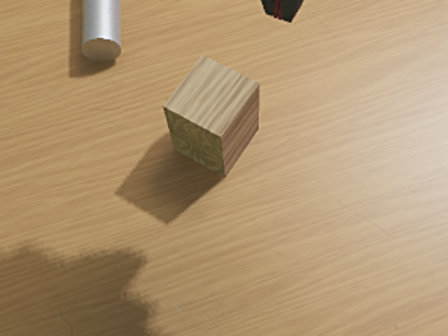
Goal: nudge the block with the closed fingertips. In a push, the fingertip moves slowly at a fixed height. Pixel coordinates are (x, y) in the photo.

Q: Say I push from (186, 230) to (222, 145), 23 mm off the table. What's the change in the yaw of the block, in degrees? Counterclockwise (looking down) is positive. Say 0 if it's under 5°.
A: 22
